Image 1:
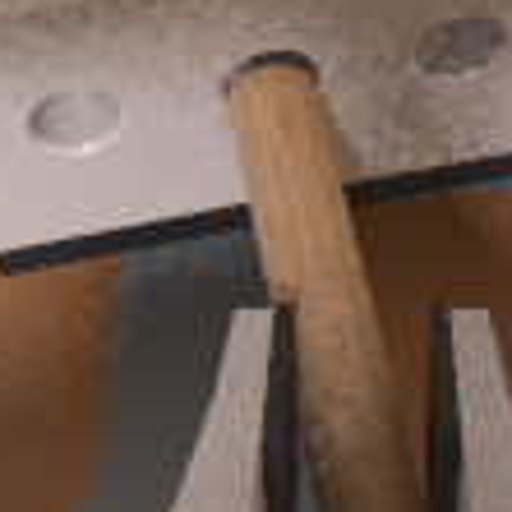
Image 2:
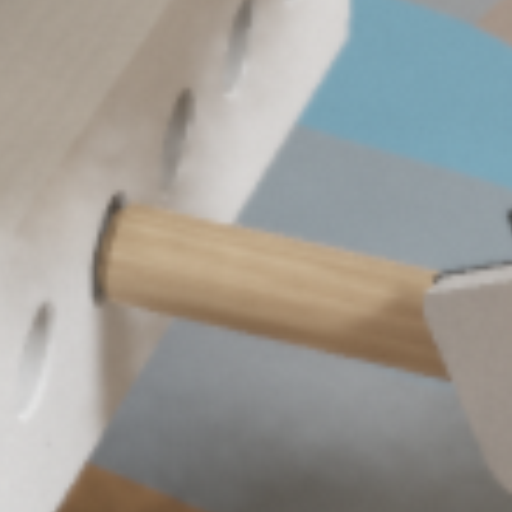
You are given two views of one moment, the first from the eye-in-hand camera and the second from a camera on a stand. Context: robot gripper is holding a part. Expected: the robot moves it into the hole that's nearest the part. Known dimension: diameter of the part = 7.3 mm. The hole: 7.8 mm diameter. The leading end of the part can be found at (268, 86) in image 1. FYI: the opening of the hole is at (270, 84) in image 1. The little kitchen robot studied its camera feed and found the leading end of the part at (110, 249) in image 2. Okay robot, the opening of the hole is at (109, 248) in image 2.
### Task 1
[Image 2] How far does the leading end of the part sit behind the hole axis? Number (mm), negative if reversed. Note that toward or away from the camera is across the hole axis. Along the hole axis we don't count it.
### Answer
0
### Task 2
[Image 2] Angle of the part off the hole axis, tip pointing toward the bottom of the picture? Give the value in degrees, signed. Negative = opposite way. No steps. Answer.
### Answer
-0.1
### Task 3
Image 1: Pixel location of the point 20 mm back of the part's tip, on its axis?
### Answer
(318, 290)
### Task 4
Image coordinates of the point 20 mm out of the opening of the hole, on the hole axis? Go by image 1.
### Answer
(321, 288)
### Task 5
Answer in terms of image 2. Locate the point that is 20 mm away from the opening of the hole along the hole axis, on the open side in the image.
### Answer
(387, 312)
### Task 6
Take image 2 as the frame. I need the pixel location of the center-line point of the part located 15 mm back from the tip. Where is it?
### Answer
(317, 297)
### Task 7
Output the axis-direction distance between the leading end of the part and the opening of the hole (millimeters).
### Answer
0
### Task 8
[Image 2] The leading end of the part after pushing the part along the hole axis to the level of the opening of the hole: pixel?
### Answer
(108, 248)
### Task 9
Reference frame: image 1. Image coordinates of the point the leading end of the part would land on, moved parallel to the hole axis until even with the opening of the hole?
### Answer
(268, 84)
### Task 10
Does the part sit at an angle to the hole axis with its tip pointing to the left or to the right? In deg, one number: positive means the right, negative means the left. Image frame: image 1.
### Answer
0.2
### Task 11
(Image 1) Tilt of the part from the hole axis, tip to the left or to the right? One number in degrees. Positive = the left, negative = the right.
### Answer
-0.2
